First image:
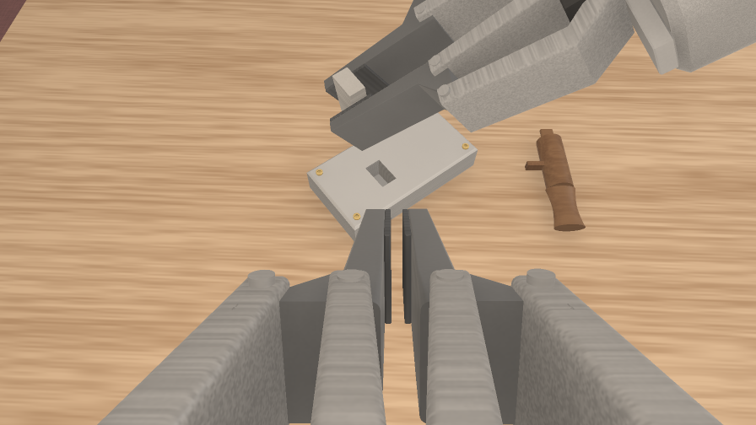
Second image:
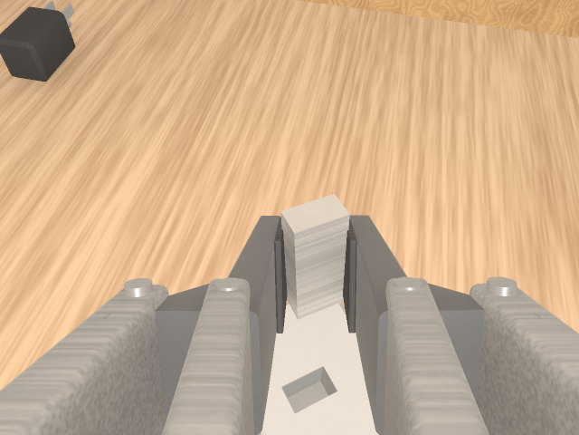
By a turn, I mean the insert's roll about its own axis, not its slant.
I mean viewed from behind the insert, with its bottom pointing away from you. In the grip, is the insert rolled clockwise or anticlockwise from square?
anticlockwise

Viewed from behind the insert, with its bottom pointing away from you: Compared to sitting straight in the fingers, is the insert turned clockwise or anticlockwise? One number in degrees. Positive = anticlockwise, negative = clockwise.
25

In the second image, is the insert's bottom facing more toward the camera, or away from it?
away
